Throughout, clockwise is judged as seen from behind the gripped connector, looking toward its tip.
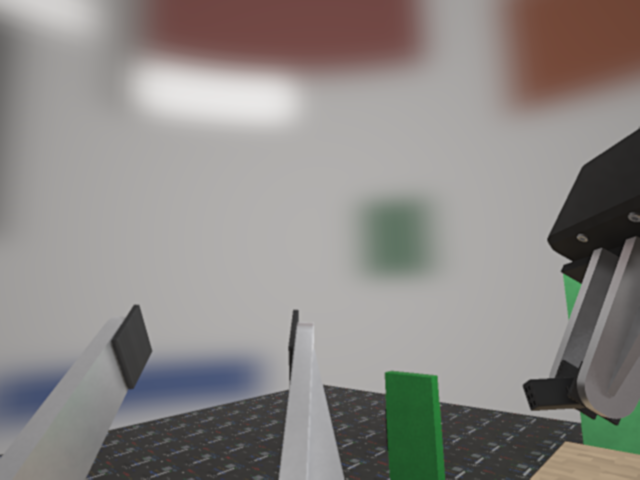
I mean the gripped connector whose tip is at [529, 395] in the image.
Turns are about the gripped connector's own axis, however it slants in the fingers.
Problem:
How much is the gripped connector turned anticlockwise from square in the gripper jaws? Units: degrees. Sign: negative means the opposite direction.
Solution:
-21.0
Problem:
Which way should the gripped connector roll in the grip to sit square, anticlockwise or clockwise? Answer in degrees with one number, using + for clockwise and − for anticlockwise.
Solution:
-21.0
